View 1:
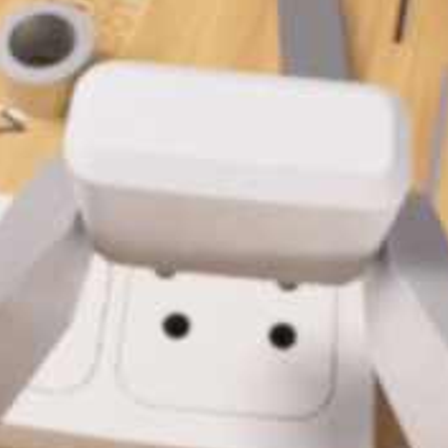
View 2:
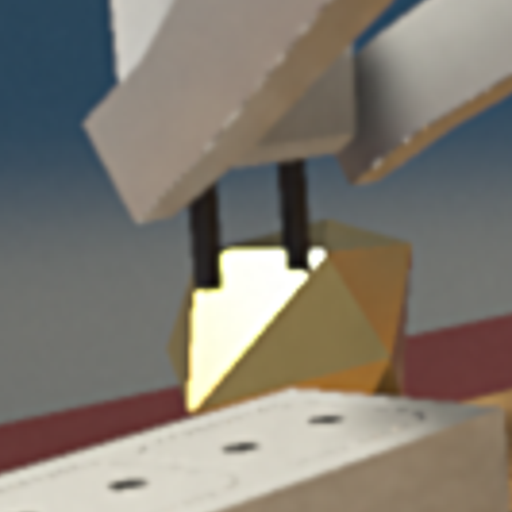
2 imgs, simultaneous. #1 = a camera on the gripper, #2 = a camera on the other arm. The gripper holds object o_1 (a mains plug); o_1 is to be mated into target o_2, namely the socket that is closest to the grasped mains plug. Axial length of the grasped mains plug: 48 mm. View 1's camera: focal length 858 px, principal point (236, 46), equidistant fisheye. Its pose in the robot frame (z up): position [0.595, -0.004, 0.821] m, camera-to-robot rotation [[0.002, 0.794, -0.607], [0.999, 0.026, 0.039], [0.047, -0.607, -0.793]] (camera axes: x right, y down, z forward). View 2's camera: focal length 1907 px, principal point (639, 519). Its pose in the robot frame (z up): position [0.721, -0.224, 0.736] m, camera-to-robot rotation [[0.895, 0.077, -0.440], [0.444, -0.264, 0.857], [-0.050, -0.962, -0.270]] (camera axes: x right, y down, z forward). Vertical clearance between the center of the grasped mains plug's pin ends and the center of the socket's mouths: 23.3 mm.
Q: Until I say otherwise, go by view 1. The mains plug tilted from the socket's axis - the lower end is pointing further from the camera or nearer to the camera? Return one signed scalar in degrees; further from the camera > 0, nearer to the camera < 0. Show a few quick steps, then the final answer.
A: Lower end at (226, 274)
30 mm back along its center line: (234, 193)
If it were straight, that would be at (235, 183)
The difference has a component of 9.9 px nearer to the camera
At about 7.14 px/mm, that's 9.9 / 7.14 = 1.4 mm
Its upper end leans asin(1.4 / 30) = 3° that way, so its lower end points further from the camera
=> +3
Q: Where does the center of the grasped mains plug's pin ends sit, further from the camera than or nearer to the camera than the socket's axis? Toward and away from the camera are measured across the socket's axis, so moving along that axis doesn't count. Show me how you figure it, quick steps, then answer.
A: View 1: lower end at (226, 274), socket at (229, 331)
View 2: lower end at (255, 281), socket at (284, 433)
Let g be the gap along the axis, d the offset away from view 1's camera, and s the offset to the right in view 1
s ≈ -1.5 mm
In view 1 it looks 8.6 mm out along the axis: 0.32 g + 0.95 d + 0.01 s = 8.6
In view 2 it looks 22.7 mm out along the axis: 0.98 g + 0.15 d + 0.15 s = 22.7
Solving: g = 23.2 mm, d = 1.3 mm
=> further
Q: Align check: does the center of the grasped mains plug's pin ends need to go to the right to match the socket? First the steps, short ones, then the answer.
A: Lower end at (226, 274), socket at (229, 331)
Gap along the axis ≈ 23.3 mm
Pushed straight in, it lands at (222, 323)
Its miss has a component of 8.3 px to the left
Scale that way ≈ 5.61 px/mm
Offset = 8.3 / 5.61 = 1.5 mm
=> yes
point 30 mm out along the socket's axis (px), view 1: (237, 266)
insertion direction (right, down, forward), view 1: [-0.05, 0.61, 0.79]
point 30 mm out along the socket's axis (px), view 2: (263, 234)
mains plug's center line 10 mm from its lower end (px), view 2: (250, 213)
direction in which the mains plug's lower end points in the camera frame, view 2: [0.01, 0.96, 0.29]
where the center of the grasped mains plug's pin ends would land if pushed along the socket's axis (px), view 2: (271, 434)
